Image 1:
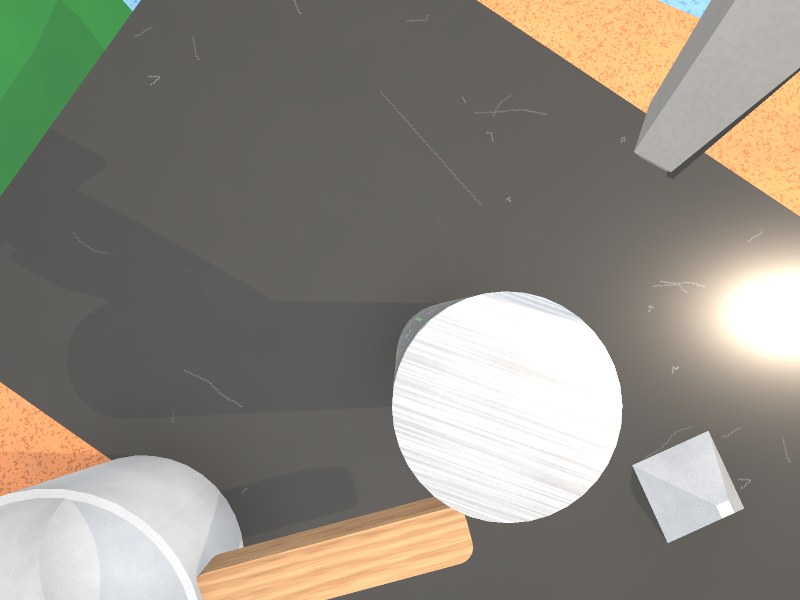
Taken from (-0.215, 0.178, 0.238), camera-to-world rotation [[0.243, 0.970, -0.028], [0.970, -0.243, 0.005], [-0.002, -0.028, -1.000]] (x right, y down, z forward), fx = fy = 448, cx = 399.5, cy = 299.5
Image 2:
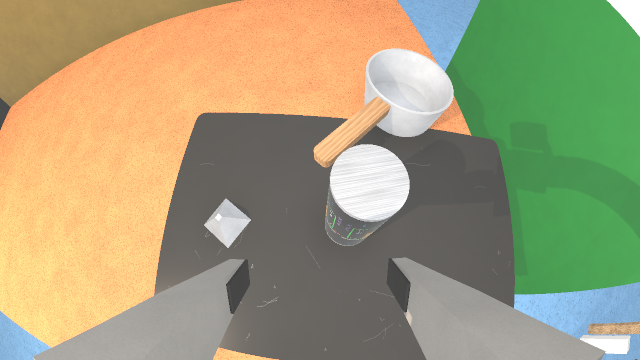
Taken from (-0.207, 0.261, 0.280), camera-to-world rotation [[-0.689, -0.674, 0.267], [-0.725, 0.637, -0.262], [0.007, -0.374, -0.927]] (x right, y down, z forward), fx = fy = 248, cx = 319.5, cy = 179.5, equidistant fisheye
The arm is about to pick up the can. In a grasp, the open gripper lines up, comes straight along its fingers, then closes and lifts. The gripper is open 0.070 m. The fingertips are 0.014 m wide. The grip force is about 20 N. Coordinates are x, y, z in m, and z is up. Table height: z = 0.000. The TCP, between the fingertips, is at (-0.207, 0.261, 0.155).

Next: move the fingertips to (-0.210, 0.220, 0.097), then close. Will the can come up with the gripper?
No.

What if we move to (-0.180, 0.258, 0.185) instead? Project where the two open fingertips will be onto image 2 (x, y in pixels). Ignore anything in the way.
(196, 215) and (365, 216)
